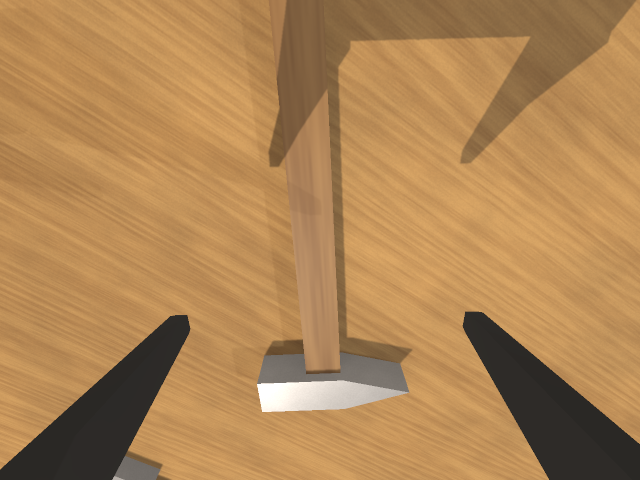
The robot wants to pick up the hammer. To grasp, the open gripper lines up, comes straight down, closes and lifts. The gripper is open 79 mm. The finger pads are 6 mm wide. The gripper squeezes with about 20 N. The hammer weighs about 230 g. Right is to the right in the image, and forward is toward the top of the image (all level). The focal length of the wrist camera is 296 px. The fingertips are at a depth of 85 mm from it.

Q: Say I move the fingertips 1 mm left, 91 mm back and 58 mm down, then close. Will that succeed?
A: No.

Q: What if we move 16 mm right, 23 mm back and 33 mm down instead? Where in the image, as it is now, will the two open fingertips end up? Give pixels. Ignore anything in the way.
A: [269, 318] and [458, 316]

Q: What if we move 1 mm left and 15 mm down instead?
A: [204, 294] and [440, 291]
